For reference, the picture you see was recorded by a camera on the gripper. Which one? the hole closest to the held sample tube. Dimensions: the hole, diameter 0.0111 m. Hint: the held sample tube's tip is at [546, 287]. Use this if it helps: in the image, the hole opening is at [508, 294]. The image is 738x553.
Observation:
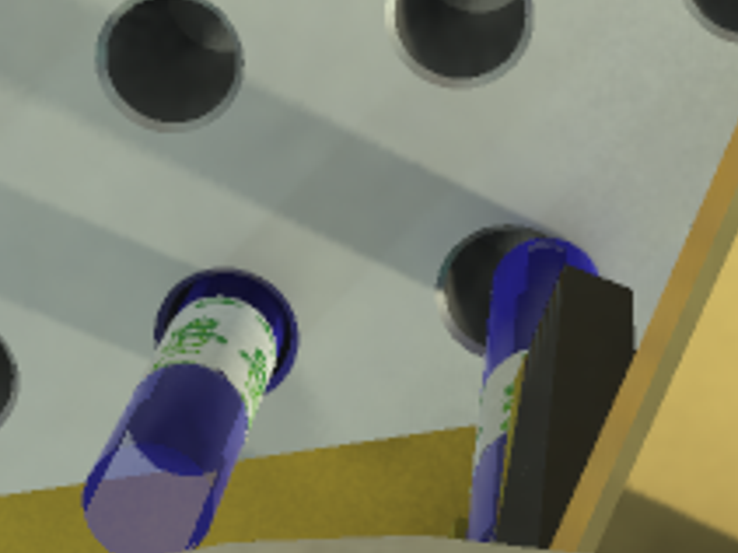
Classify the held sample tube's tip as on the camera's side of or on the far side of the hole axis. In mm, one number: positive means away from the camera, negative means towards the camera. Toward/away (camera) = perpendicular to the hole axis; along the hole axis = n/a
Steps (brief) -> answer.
Leading end at [546, 287], hole at [508, 294]
Gap along the axis ≈ 0.4 mm
Pushed straight in, it lands at [546, 286]
Its miss has a component of 11.4 px towards the camera
Scale that way ≈ 11.0 px/mm
Offset = 11.4 / 11.0 = 1.0 mm
Answer: -1.0
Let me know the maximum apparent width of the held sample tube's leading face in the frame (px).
98
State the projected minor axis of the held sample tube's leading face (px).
94
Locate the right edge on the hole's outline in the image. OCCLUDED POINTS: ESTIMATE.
[571, 299]
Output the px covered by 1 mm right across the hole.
11.6
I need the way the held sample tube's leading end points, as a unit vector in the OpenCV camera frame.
[-0.02, -0.19, 0.98]
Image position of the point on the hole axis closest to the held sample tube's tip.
[507, 295]
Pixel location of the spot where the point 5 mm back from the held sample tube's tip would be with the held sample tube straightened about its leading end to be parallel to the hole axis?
[545, 306]
